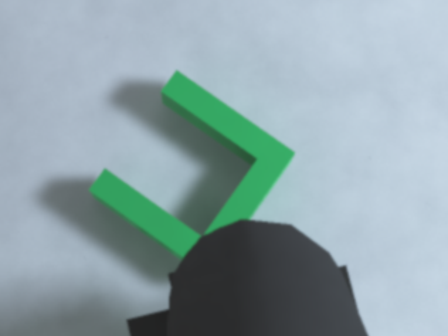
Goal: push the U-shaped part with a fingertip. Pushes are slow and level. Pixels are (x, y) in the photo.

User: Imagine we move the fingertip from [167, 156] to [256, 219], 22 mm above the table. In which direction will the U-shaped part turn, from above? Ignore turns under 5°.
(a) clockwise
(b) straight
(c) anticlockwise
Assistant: b
